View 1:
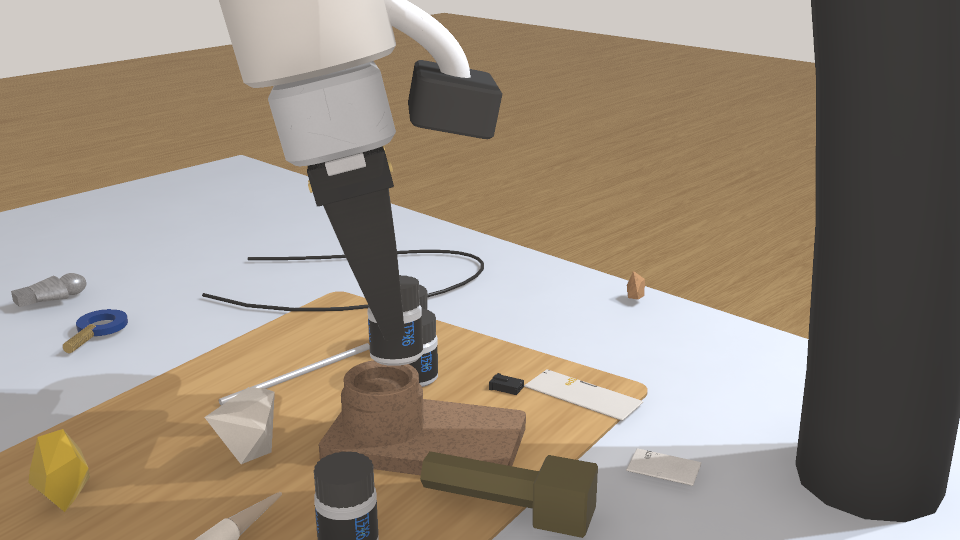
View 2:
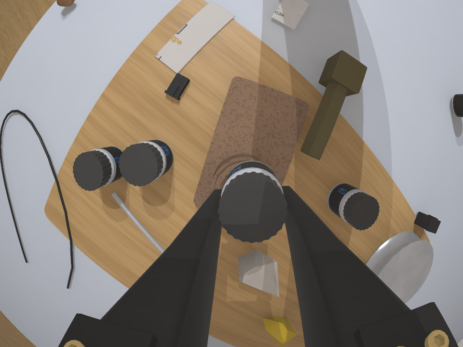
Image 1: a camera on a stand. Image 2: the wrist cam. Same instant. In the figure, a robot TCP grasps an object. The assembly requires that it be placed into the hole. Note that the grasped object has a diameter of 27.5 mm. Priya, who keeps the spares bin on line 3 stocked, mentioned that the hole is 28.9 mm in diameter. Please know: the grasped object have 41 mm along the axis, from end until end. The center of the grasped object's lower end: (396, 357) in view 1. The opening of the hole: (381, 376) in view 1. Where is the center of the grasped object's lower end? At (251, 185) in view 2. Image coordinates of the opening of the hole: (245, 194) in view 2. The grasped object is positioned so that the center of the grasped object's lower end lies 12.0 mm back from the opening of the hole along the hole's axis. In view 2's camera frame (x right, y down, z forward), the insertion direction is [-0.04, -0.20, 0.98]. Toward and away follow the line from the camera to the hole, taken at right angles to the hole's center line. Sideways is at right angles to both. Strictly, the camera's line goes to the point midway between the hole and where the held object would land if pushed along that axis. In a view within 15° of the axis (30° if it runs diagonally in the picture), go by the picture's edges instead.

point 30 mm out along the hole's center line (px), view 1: (378, 324)
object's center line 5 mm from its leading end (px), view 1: (396, 348)
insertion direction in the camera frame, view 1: [0.00, 0.92, 0.38]
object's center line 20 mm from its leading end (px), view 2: (252, 196)
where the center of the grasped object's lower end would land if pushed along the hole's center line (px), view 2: (249, 180)
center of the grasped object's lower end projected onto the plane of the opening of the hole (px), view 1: (397, 377)
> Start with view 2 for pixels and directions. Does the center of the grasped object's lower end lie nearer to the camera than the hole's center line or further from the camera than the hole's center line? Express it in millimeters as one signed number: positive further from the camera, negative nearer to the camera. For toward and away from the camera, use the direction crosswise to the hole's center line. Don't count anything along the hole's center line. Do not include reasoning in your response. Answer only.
-7
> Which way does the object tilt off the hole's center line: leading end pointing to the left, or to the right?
right
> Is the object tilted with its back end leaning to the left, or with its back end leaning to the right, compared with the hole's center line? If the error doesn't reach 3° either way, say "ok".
left
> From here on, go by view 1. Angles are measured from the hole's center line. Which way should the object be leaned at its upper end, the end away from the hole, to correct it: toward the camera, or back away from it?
Toward the camera
